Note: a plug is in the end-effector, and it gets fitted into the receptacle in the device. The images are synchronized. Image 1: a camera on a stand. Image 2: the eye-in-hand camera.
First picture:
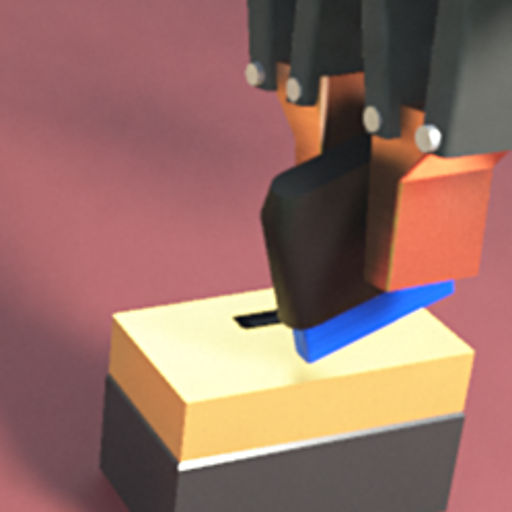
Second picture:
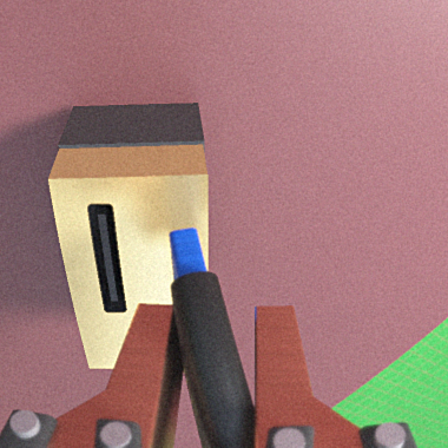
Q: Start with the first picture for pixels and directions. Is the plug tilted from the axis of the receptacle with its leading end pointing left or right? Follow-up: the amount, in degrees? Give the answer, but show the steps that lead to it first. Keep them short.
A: Leading end at [374, 321]
30 mm back along its center line: [360, 213]
If it were straight, that would be at [395, 189]
The difference has a component of 31.7 px left
At about 5.39 px/mm, that's 31.7 / 5.39 = 5.9 mm
Its tail end leans asin(5.9 / 30) = 11° that way, so its leading end points right
So: right, 11 degrees
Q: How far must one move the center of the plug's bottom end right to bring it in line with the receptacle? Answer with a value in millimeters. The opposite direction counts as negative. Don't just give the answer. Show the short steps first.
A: Leading end at [374, 321], receptacle at [309, 311]
Gap along the axis ≈ 7.7 mm
Pushed straight in, it lands at [369, 352]
Its miss has a component of 65.7 px right
Scale that way ≈ 4.93 px/mm
Offset = 65.7 / 4.93 = 13.3 mm
So: -13.3
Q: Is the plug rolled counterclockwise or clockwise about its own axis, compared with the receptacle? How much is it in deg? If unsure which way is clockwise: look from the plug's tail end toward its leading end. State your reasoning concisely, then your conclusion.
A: Across its leading end, its midline runs from [300, 358] to [447, 284]
Matched to the receptacle, that would run from [298, 356] to [450, 286]
So it's rolled about 2° counterclockwise
So: counterclockwise, 2 degrees
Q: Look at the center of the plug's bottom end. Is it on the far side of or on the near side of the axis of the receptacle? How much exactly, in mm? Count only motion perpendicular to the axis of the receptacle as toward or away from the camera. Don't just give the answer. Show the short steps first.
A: The first picture: leading end at [374, 321], receptacle at [309, 311]
The second picture: leading end at [185, 270], receptacle at [107, 262]
Let g be the gap along the axis, d the offset away from the first picture's camera, and s the offset to the right in the first picture
s ≈ 13.3 mm
In the first picture it looks -0.1 mm out along the axis: 0.87 g + 0.49 d - 0.01 s = -0.1
In the second picture it looks 17.7 mm across the axis (right is positive): -0.92 d + 0.4 s = 17.7
Solving: g = 7.6 mm, d = -13.5 mm
So: near side, 13.5 mm
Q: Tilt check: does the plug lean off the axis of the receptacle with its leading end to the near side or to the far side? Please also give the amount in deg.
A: far side, 17 degrees
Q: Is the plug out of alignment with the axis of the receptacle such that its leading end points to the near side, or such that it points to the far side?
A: far side
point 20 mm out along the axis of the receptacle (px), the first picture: [320, 229]
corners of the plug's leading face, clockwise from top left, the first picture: [292, 349], [439, 276], [456, 292], [308, 366]
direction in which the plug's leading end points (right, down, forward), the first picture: [0.29, 0.72, 0.63]
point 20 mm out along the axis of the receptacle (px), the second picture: [102, 321]
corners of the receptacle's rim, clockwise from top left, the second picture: [86, 203], [113, 202], [127, 312], [104, 313]
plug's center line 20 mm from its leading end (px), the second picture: [204, 350]
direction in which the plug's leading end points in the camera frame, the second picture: [-0.26, -0.69, 0.68]
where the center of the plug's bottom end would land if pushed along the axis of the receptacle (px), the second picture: [183, 250]
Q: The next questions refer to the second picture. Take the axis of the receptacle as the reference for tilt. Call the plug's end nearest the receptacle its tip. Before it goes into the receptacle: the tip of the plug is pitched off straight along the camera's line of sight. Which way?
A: Toward the lens
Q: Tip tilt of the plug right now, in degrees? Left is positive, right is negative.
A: +9°
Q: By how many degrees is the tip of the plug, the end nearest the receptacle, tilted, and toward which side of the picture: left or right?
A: 9° to the left
